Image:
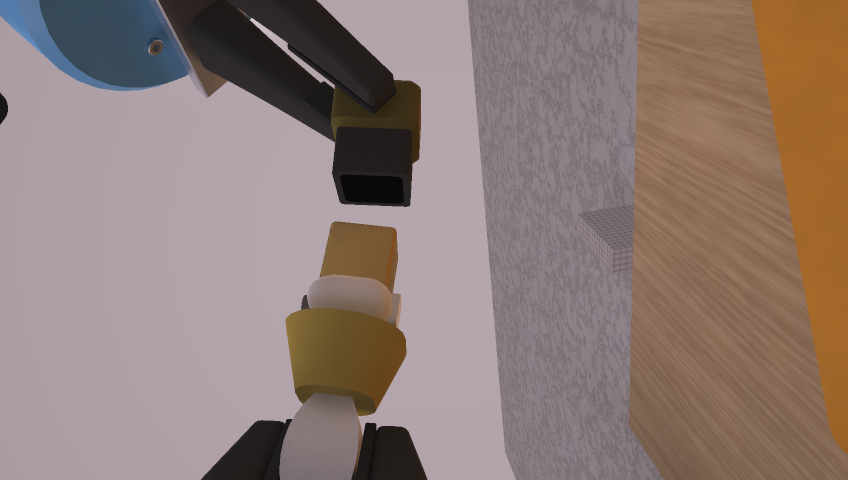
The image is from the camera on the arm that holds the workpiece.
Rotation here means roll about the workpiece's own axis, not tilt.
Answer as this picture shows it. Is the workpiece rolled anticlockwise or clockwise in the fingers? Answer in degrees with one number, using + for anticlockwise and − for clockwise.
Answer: 0
